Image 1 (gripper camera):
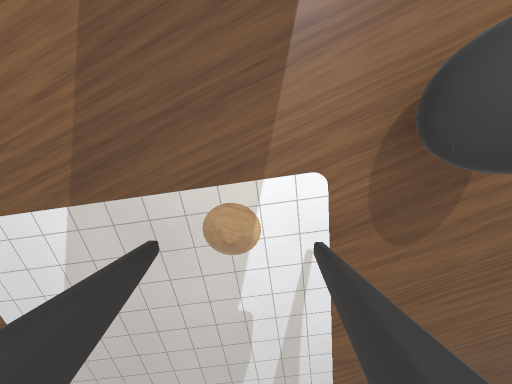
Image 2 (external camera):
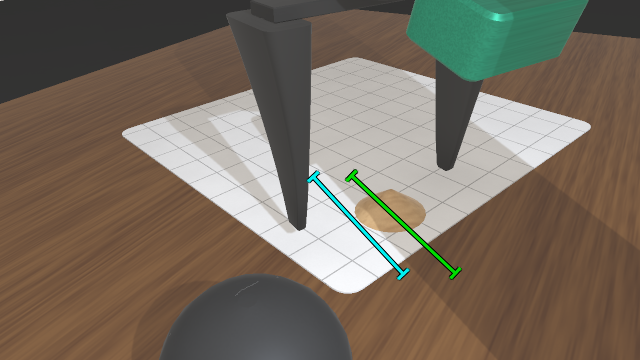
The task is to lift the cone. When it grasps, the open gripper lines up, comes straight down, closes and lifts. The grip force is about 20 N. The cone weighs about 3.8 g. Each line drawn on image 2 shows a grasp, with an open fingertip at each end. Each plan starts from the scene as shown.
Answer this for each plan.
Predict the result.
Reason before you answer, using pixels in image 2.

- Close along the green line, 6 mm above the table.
Open fingertips: [351, 175] and [455, 273]
Way in: clear.
The fingers overlap it by 8 mm from their tips.
They meet a corner or a slope.
That's too steep for friction to hold.
Answer: It slips out of the fingers as they lift.

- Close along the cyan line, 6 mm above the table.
Open fingertips: [313, 176] and [403, 274]
Way in: clear.
Between the pads: nothing. They close 9 mm to the side of it.
Answer: The fingers miss it, and close on air.
